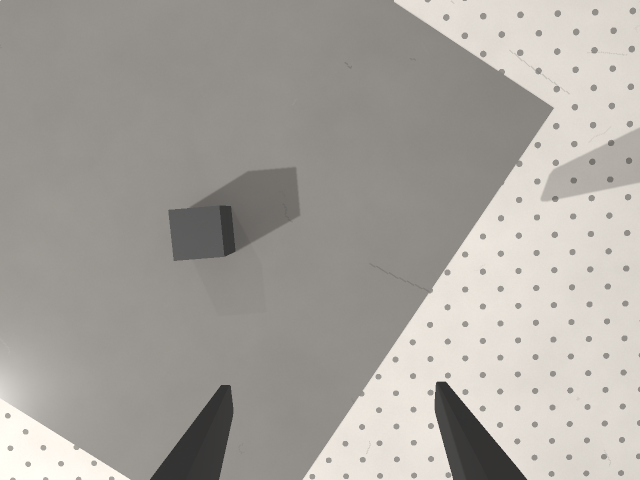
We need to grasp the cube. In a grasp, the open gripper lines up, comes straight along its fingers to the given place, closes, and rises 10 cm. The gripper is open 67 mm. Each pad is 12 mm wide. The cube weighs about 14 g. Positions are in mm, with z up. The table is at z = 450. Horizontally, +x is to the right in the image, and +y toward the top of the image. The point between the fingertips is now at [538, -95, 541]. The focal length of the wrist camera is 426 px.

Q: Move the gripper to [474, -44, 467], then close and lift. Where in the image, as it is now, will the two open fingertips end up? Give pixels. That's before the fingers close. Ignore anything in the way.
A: [134, 233] and [268, 229]

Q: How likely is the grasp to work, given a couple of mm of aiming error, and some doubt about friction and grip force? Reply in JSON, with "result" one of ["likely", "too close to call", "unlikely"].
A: {"result": "likely"}
